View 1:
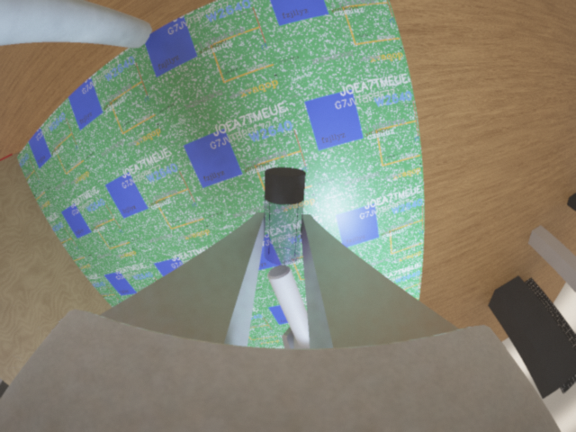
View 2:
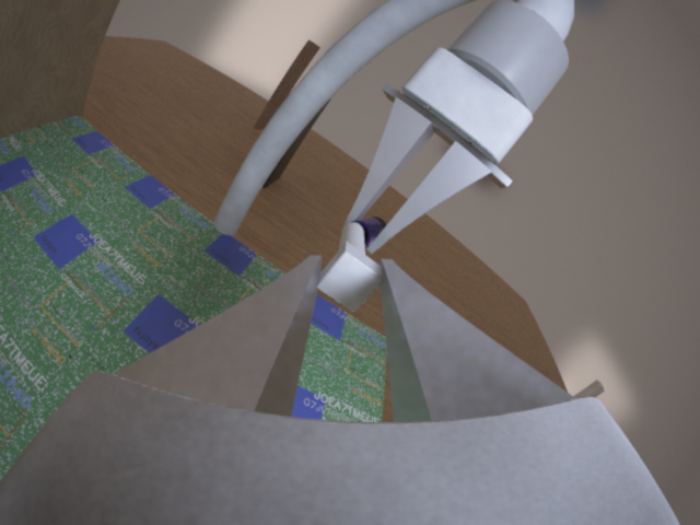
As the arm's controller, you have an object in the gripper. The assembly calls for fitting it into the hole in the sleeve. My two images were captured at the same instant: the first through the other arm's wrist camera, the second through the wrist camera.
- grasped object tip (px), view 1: (278, 270)
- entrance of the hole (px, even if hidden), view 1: (281, 255)
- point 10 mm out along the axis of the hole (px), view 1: (281, 270)
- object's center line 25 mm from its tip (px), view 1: (291, 303)
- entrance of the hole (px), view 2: (357, 235)
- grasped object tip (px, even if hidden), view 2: (352, 232)
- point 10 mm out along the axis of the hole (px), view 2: (352, 236)
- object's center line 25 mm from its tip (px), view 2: (352, 244)
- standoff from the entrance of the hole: 8.8 mm
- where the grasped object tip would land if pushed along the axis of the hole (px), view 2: (357, 230)
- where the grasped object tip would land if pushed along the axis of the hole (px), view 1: (278, 257)

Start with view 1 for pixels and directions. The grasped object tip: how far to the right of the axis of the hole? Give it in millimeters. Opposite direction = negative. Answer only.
-1.7

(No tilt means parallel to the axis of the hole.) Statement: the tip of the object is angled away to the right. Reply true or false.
false

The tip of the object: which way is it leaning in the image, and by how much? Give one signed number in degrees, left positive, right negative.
20°

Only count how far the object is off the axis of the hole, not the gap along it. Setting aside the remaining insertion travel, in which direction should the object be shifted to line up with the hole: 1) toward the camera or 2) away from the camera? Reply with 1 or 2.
2

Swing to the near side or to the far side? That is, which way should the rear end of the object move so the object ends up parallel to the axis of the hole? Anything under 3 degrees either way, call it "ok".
far side

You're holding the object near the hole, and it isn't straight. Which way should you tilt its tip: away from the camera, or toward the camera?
toward
